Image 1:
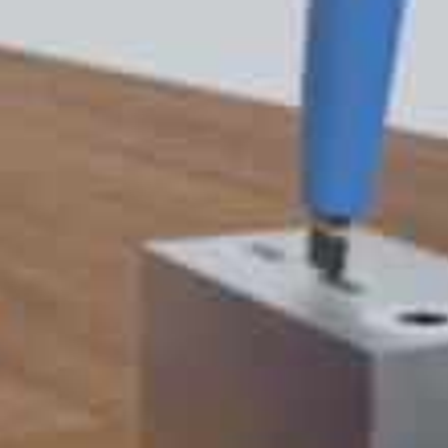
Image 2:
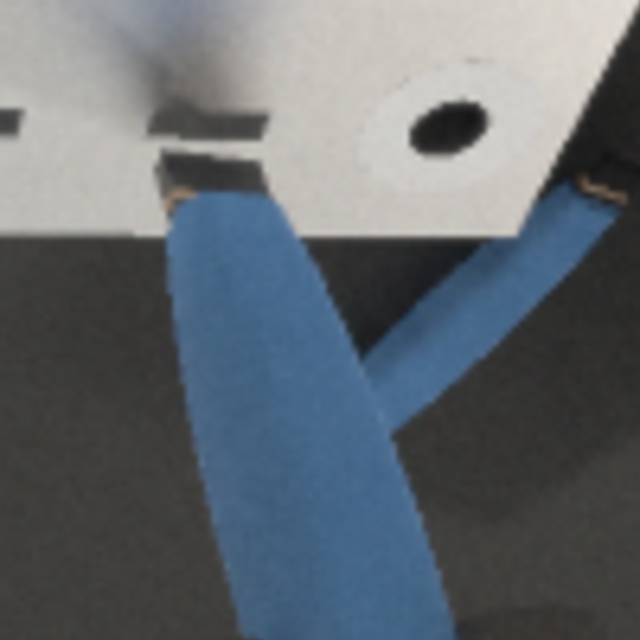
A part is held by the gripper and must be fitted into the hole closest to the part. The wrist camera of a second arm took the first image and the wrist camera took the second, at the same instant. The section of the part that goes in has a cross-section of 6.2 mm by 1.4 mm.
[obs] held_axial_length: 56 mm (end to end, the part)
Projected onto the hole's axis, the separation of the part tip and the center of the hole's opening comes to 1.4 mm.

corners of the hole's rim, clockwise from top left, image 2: (153, 111), (272, 112), (261, 140), (143, 138)
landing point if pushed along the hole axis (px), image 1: (324, 285)
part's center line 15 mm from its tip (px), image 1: (343, 103)
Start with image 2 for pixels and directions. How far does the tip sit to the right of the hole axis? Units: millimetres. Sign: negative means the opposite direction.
-0.6
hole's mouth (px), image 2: (207, 125)
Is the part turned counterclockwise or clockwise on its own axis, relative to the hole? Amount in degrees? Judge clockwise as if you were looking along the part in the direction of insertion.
8 degrees clockwise
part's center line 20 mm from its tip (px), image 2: (281, 410)
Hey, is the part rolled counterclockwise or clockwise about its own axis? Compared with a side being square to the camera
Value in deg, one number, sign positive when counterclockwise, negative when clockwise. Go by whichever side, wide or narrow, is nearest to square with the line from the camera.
-34
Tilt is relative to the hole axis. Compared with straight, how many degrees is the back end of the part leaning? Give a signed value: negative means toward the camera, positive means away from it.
-6°
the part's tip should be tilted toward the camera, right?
yes
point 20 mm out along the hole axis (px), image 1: (343, 62)
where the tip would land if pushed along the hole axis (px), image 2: (202, 145)
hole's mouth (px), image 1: (339, 283)
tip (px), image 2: (206, 163)
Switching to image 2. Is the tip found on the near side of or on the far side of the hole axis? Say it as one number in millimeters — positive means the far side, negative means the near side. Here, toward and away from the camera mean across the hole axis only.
1.5
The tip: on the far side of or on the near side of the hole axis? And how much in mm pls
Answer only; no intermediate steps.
1.5 mm to the far side
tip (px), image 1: (324, 269)
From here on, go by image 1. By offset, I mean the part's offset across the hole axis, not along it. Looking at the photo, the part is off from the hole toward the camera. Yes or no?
Yes
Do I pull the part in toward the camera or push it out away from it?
Push it out away from the camera, 0.8 mm.
